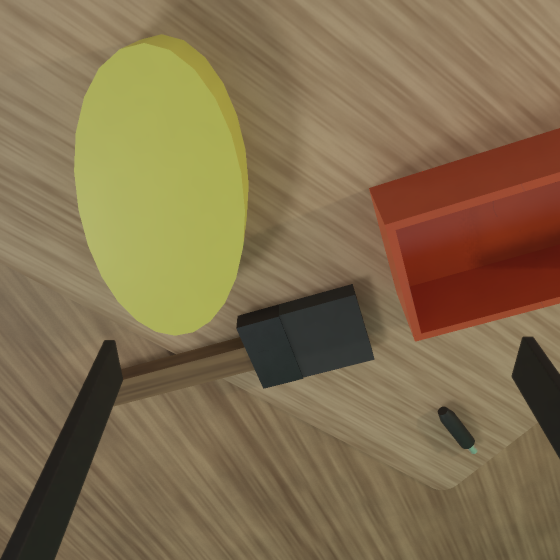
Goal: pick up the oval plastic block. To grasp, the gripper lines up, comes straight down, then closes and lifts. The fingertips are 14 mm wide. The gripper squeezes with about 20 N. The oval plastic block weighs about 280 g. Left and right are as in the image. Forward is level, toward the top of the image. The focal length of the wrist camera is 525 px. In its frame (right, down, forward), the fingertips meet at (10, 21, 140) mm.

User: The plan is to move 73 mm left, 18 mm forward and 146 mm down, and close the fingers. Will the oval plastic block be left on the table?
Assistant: No

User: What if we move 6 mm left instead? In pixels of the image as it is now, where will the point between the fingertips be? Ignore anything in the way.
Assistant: (296, 357)

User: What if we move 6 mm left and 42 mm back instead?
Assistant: (294, 465)
